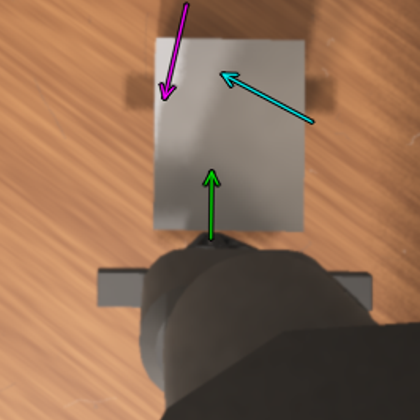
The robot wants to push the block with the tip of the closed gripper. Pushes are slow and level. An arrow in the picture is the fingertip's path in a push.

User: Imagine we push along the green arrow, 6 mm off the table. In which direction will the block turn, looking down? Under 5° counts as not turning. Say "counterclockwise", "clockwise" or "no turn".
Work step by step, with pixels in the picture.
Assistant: The push goes from (210, 239) to (211, 172).
In the picture, it goes mostly up.
The center of mass is at (219, 131). Projected to the push's height, it's at (212, 128).
The push's line passes through the center of mass.
Pushing up, through the center of mass, slides it with almost no turn.
Answer: no turn
